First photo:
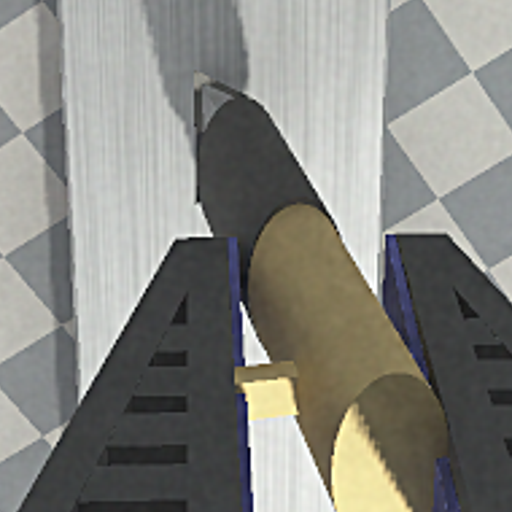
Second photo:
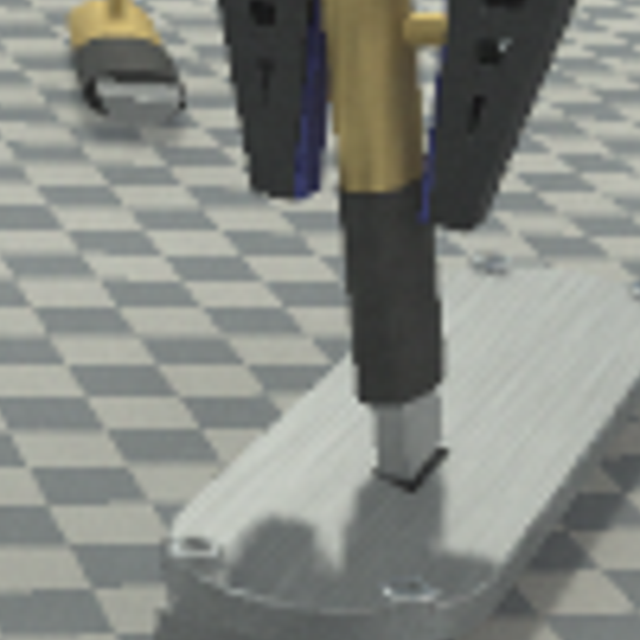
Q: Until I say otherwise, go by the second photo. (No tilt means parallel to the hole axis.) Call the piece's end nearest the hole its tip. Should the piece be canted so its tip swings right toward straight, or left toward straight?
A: Left
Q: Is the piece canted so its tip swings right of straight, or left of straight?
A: Right
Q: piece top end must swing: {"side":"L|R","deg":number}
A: {"side":"R","deg":10}
